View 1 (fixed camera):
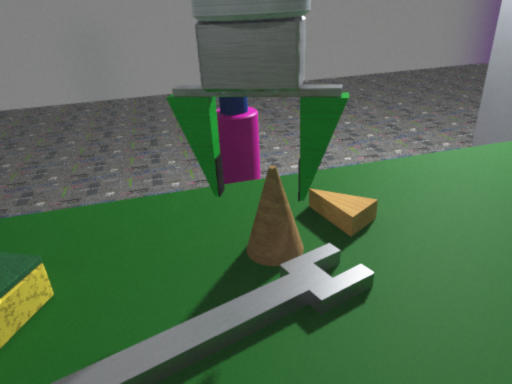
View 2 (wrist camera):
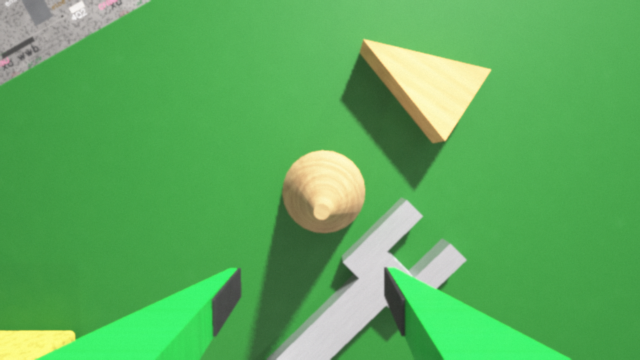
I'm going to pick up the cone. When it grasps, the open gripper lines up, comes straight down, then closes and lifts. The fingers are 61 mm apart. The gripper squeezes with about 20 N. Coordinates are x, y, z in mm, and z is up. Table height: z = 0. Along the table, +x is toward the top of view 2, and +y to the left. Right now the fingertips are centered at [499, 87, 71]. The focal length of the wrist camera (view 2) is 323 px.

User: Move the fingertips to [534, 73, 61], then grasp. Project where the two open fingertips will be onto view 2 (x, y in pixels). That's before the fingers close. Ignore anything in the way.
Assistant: [276, 197] and [411, 195]

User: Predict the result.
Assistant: It's held firmly, and lifts cleanly.
